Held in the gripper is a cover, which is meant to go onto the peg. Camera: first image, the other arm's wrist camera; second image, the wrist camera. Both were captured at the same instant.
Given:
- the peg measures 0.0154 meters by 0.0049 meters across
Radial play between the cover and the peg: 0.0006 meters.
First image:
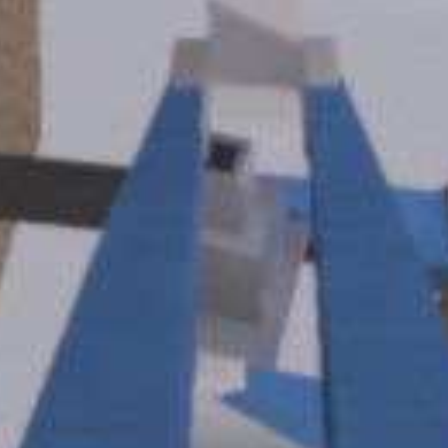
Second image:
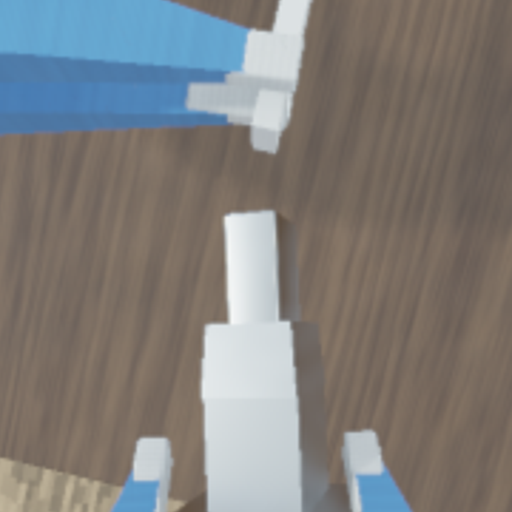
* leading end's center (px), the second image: (262, 220)

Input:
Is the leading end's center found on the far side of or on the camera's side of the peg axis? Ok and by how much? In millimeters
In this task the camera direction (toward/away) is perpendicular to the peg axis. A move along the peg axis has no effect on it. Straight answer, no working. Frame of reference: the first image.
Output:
4 mm to the far side

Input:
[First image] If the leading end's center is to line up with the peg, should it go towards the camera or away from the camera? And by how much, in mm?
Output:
4 mm towards

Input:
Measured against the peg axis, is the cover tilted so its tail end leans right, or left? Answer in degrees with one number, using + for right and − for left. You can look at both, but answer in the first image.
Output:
1
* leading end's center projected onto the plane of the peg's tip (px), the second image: (276, 159)
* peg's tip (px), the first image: (256, 110)

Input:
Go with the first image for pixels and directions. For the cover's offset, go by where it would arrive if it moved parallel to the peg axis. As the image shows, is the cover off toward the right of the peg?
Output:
No

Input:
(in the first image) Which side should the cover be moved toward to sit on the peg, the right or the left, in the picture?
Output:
right
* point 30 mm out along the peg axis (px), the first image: (258, 221)

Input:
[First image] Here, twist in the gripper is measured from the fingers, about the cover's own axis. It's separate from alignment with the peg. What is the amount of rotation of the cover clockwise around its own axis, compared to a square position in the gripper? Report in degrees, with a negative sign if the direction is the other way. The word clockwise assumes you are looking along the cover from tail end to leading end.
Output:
-15
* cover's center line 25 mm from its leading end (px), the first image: (204, 208)

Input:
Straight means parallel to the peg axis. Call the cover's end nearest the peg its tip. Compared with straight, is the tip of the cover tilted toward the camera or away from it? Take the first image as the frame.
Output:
The tip is tilted 15° toward the camera.

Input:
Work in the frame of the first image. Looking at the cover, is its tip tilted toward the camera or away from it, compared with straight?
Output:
toward
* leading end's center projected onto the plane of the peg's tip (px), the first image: (192, 99)
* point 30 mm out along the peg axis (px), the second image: (229, 290)

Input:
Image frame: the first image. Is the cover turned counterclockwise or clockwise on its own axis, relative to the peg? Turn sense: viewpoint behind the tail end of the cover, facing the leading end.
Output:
counterclockwise

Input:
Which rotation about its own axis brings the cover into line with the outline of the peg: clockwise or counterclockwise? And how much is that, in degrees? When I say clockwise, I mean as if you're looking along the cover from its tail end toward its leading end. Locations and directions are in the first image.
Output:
15 degrees clockwise
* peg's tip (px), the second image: (264, 139)
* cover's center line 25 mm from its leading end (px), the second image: (267, 337)
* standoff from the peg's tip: 13 mm
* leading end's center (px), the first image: (196, 150)

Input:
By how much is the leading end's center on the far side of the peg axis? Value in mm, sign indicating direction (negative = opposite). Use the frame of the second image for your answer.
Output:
12

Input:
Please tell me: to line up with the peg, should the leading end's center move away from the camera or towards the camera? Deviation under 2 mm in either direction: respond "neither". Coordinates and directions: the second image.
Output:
towards

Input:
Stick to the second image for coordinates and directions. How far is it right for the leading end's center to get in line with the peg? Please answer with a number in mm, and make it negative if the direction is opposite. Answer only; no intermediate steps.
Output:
-3

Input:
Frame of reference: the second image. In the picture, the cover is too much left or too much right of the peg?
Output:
Too much right
